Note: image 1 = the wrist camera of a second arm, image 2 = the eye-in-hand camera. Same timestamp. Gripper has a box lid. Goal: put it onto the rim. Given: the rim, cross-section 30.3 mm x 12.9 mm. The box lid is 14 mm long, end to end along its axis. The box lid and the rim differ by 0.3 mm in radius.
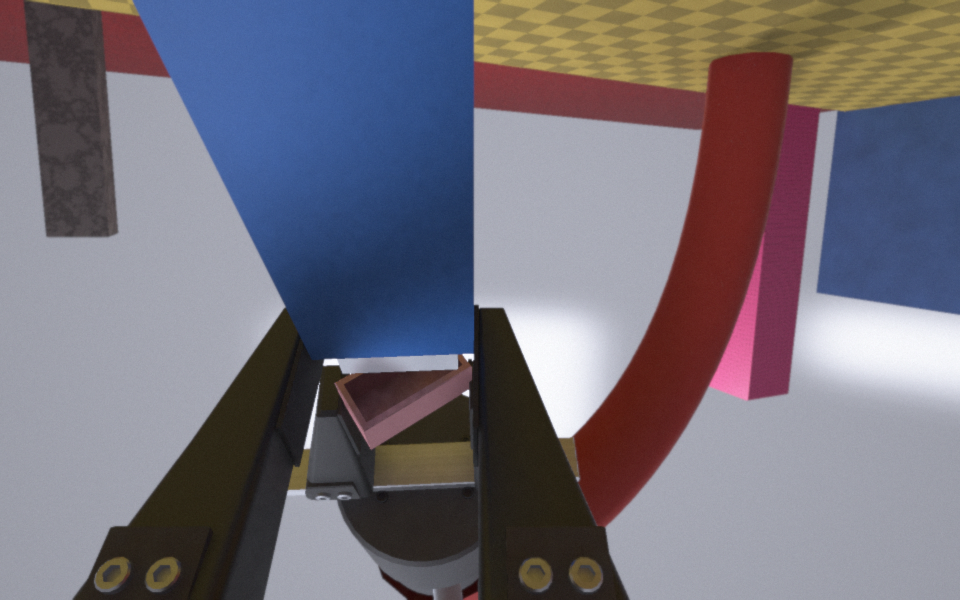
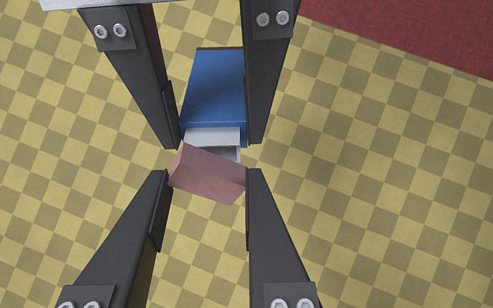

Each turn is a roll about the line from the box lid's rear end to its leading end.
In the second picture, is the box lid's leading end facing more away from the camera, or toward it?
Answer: away

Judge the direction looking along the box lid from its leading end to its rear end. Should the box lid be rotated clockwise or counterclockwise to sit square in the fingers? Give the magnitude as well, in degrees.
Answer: clockwise, 31°

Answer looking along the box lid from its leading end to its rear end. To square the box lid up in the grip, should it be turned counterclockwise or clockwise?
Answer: clockwise

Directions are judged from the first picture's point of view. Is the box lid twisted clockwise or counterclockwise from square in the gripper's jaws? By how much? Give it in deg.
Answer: counterclockwise, 31°

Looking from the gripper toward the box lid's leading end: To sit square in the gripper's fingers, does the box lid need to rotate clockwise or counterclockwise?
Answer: counterclockwise
